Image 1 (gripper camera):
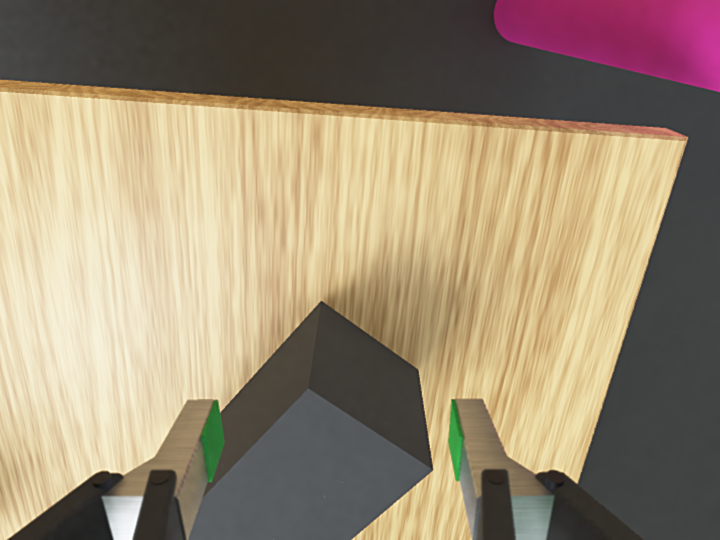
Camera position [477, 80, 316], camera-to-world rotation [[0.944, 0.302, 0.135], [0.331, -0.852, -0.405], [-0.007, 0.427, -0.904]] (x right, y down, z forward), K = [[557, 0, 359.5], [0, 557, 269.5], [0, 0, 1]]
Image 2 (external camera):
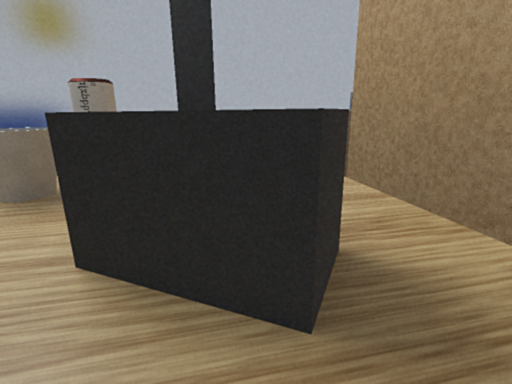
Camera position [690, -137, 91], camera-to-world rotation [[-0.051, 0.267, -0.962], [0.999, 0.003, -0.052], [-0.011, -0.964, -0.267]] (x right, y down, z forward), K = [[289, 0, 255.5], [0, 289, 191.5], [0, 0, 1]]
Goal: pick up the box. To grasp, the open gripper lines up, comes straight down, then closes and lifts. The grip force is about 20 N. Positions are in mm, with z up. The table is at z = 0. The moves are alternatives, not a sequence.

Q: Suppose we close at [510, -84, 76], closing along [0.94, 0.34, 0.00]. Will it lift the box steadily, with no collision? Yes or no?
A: No

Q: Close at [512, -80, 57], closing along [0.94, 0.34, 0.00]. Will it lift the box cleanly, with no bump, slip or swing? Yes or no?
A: No
